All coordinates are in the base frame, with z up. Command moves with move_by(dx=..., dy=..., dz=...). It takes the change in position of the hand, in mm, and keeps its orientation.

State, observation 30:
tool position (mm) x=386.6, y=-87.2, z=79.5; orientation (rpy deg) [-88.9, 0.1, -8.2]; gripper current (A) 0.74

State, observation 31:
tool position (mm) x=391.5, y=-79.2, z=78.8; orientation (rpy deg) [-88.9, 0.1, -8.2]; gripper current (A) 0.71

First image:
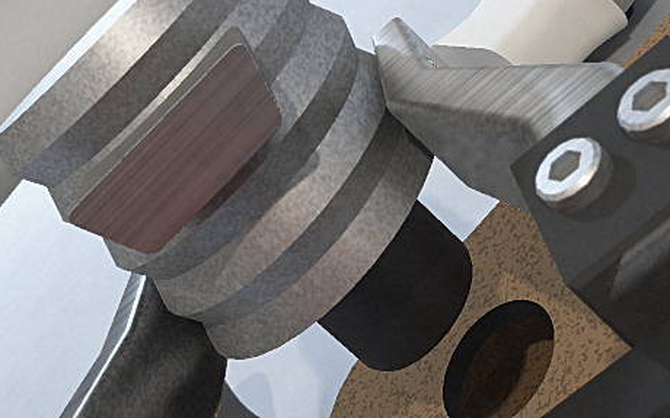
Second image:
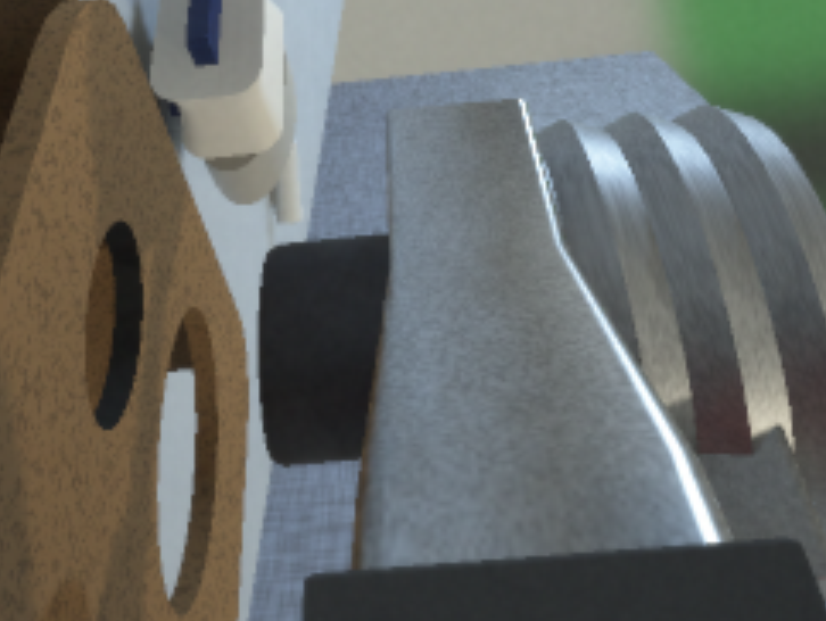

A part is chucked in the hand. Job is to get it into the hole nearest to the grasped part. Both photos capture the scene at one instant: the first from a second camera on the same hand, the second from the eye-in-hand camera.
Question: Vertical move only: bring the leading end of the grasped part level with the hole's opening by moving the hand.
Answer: move_by(dx=0.0, dy=0.0, dz=-23.0)
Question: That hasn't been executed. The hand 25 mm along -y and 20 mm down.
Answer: move_by(dx=0.0, dy=-25.0, dz=-20.0)
